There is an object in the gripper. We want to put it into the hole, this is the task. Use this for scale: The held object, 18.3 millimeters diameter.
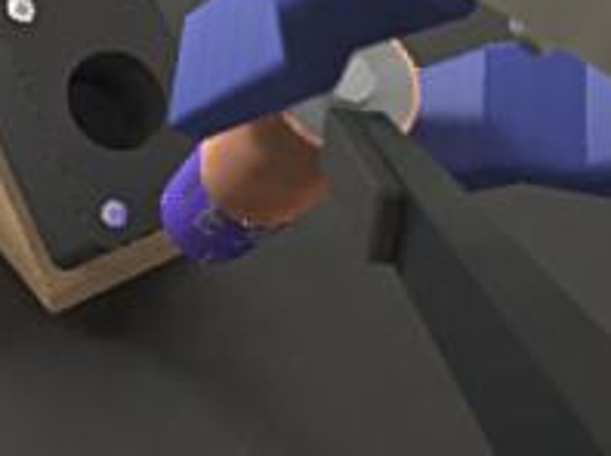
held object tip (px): [211, 213]
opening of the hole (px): [116, 99]
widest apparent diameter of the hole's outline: 106 px
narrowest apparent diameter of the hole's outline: 93 px
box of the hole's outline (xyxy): [66, 50, 165, 151]
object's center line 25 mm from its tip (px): [251, 174]
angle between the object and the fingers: 23 deg
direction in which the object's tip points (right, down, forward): [-0.13, 0.34, 0.93]
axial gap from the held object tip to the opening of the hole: 8.5 mm
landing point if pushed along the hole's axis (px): [191, 223]
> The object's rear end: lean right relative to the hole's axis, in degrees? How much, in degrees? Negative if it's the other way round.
-12
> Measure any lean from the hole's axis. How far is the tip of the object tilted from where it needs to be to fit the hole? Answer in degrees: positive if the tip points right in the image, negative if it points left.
+12°
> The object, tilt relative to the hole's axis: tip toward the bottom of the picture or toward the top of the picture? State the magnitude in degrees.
down, 1 deg
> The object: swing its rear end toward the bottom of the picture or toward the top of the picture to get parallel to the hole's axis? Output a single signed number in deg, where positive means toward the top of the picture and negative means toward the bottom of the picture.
-1
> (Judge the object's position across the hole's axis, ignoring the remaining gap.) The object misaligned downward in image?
Yes
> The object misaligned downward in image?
Yes
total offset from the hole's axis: 26.7 mm
